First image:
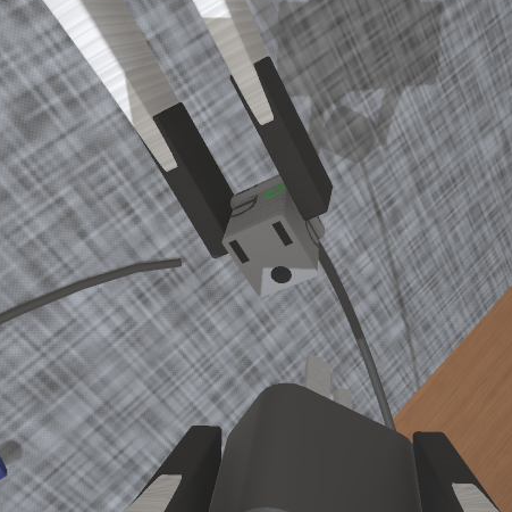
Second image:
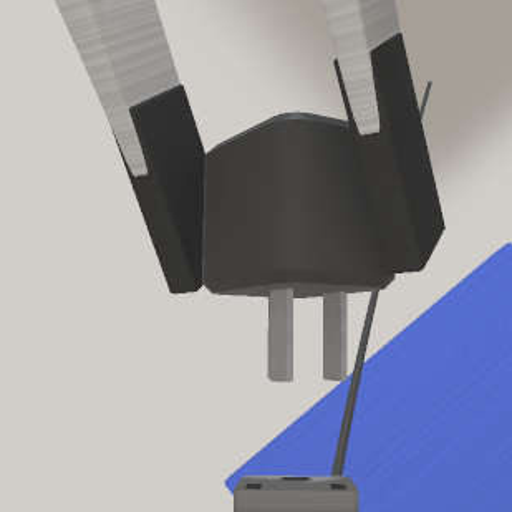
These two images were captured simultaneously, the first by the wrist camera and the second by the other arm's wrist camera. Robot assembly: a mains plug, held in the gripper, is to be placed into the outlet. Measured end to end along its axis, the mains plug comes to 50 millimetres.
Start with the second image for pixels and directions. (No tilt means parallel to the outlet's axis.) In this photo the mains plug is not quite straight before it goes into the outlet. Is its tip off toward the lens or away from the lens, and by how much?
Away from the lens, 3°

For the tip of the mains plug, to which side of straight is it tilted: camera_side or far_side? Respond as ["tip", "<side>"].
["tip", "far_side"]

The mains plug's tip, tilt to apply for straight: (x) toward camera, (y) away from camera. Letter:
x

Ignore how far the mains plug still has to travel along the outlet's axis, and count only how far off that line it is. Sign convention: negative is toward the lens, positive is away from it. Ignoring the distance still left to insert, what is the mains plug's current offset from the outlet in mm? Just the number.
31

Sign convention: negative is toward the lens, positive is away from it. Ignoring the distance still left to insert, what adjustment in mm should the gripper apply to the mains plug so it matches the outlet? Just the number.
-31
